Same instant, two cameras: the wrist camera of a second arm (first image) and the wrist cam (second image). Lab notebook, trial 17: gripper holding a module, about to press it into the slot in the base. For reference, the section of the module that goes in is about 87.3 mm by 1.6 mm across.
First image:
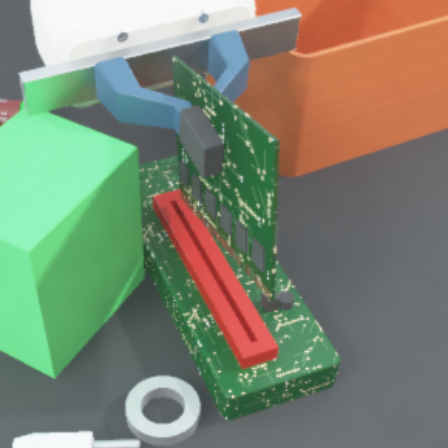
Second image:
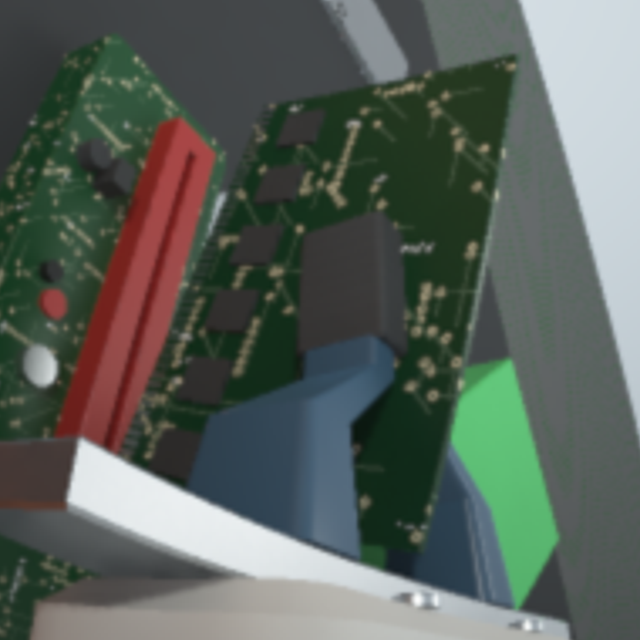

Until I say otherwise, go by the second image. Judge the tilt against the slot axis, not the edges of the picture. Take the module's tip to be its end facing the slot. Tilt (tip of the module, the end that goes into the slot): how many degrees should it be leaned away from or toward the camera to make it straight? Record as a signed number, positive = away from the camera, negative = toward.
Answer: -9°
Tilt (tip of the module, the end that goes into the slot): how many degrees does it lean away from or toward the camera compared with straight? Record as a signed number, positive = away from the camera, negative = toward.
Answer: 9°
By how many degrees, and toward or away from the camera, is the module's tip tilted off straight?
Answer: 9 degrees, away from the camera.
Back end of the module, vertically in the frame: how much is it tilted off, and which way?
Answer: 9°, down
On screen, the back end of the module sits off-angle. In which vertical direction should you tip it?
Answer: Up
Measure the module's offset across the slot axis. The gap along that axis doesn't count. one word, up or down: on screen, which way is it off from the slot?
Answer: up
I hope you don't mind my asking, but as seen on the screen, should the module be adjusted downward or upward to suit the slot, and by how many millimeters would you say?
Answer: Downward, 5 mm
